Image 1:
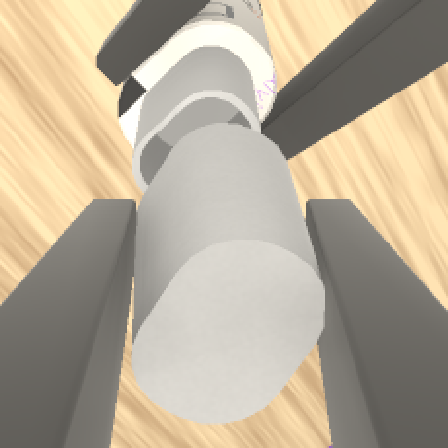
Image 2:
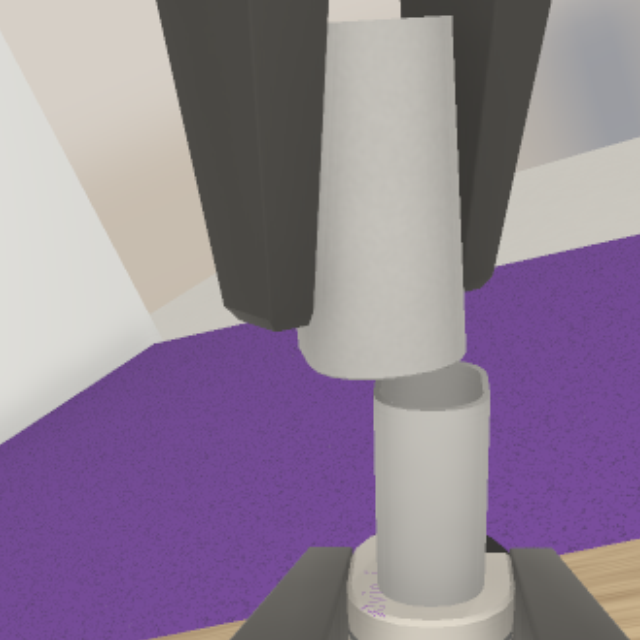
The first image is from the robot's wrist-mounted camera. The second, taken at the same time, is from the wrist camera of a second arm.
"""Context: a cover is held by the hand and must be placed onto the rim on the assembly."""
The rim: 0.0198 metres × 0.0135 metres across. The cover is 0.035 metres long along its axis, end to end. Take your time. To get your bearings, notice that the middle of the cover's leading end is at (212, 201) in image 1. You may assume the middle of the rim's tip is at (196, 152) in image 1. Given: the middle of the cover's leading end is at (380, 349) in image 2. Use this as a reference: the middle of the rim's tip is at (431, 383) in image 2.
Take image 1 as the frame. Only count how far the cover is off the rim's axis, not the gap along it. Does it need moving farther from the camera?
No.

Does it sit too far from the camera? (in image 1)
Yes.

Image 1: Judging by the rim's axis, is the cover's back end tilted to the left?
No

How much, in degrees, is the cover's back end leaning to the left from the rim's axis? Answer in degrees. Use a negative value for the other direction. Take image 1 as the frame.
-2

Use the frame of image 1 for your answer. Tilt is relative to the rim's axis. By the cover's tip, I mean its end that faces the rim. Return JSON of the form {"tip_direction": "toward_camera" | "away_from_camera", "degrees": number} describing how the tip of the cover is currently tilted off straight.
{"tip_direction": "toward_camera", "degrees": 3}

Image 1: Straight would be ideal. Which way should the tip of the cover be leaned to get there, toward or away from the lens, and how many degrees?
Away from the lens, 3°

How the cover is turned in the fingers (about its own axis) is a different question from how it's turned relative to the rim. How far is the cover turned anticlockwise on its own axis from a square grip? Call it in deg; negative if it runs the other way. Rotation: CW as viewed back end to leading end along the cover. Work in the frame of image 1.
-31

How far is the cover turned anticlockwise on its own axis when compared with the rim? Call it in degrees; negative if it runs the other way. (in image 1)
15
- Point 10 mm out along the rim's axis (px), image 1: (196, 177)
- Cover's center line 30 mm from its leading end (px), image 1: (226, 312)
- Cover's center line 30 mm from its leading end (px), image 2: (358, 73)
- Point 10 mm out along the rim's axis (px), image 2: (432, 298)
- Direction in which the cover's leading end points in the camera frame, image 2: [0.05, 0.89, 0.46]
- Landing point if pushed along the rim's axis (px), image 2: (380, 375)
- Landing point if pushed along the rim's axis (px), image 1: (212, 193)

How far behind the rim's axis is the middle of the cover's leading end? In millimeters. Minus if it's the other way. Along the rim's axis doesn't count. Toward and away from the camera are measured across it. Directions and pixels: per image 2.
2.9

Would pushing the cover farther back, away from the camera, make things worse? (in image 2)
Yes
